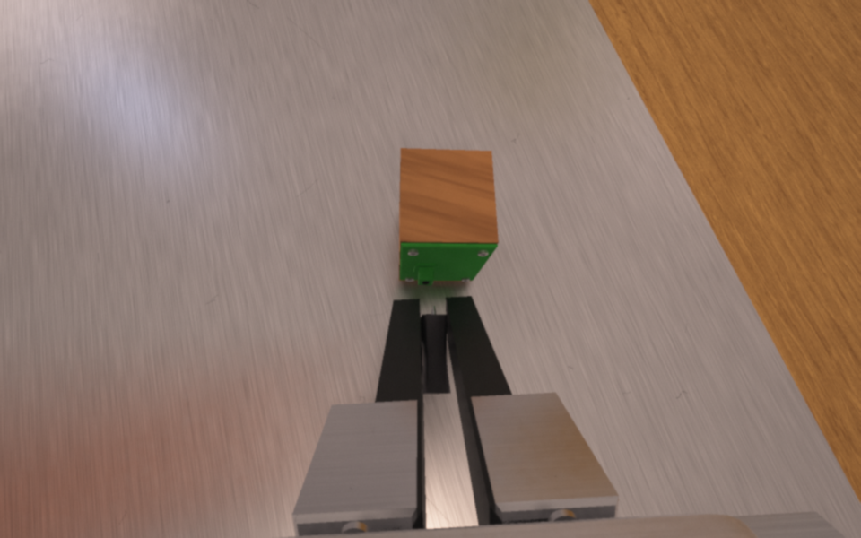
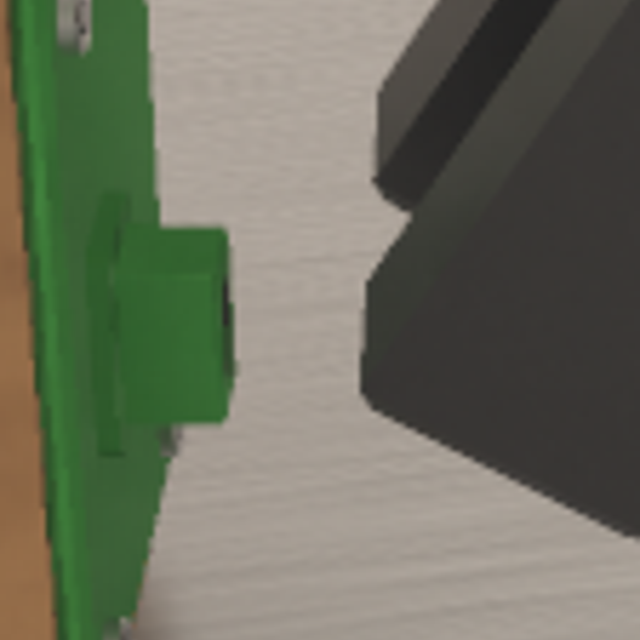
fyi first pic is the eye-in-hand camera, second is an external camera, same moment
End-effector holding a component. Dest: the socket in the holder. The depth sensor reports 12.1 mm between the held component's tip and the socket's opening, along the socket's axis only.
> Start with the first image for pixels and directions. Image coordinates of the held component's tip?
(433, 306)

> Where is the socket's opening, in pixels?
(425, 282)

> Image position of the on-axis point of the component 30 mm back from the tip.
(434, 370)

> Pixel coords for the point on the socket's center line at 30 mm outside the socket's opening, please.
(426, 344)

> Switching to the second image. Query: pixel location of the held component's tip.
(421, 288)

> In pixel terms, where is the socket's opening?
(227, 326)

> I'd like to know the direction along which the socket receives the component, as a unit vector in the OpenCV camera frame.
[-1.00, -0.02, -0.04]

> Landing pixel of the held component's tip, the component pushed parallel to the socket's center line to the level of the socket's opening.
(232, 284)

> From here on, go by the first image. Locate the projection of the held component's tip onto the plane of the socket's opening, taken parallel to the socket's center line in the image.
(432, 282)

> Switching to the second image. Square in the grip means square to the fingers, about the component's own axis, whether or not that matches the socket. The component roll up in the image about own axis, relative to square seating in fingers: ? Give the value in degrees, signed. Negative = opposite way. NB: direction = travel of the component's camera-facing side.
6

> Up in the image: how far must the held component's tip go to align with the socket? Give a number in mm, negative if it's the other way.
-3

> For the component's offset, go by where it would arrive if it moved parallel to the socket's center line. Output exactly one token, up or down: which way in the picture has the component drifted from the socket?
up

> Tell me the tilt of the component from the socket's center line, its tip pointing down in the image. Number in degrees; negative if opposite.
2

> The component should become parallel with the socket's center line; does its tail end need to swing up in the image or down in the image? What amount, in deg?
Down, 2°

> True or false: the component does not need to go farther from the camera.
True

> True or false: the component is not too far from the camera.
False

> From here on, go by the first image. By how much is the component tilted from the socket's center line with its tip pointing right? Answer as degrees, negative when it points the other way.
0

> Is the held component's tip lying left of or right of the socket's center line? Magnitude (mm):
Right, 3 mm

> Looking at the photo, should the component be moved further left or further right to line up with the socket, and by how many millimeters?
Further left, 3 mm
